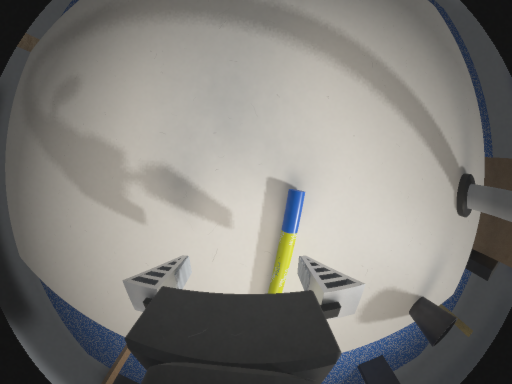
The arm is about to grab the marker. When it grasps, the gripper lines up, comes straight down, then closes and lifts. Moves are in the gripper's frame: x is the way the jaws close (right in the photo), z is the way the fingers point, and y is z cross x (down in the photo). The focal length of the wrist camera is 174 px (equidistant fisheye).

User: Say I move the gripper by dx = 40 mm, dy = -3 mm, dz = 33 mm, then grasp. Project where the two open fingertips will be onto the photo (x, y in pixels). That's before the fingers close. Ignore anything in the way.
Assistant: (238, 246) and (327, 242)

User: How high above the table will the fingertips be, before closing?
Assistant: 8 mm

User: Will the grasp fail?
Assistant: No.

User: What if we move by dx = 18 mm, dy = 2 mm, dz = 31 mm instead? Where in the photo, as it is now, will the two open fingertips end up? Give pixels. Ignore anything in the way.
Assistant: (217, 251) and (307, 249)

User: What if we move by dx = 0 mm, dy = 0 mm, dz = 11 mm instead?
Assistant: (194, 258) and (295, 258)

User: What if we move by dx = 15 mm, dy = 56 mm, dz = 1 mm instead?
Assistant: (214, 310) and (306, 307)

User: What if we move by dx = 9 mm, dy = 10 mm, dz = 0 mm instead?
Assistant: (201, 274) and (306, 273)

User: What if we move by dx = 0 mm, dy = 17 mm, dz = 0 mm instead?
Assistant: (193, 279) and (296, 280)

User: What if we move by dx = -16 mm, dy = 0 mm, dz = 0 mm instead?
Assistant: (174, 262) and (279, 266)

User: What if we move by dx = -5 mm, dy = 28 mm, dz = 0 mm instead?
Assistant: (190, 288) and (289, 289)
